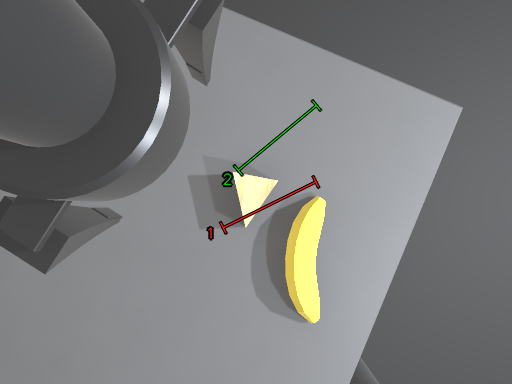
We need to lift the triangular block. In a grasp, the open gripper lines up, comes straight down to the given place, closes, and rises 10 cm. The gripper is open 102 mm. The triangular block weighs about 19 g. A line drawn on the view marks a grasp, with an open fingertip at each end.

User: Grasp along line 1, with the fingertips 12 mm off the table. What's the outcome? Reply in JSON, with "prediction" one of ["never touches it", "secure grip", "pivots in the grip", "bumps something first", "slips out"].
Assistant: {"prediction": "secure grip"}
